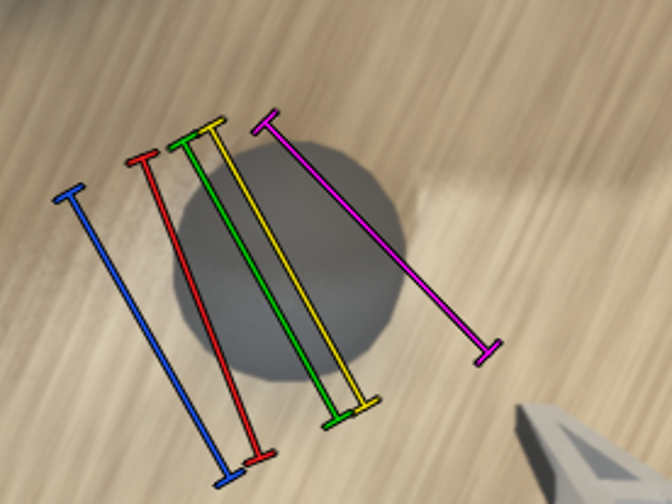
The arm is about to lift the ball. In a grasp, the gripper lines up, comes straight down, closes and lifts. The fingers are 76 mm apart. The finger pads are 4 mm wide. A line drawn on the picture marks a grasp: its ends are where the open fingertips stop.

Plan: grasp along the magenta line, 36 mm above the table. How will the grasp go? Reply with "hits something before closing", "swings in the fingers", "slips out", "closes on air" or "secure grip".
slips out
